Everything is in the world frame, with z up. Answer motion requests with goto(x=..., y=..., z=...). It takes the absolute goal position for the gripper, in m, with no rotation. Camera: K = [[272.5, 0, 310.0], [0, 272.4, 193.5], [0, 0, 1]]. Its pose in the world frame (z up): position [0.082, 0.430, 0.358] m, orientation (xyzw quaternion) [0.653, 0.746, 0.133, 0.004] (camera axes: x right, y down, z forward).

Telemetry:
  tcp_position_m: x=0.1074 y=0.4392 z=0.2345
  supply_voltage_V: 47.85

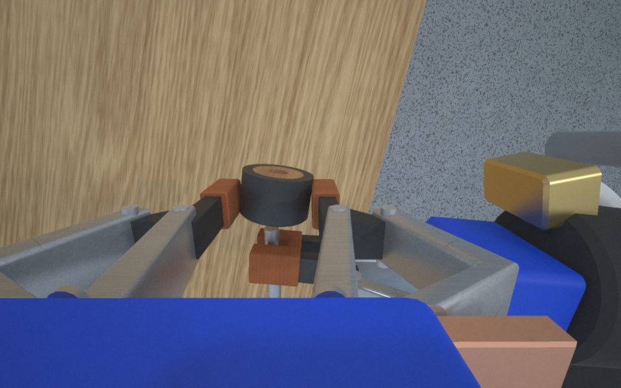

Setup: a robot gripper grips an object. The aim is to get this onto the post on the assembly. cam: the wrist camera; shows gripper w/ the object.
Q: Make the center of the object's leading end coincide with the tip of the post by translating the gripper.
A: goto(x=0.1147, y=0.4389, z=0.2340)

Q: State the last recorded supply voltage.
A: 47.85 V
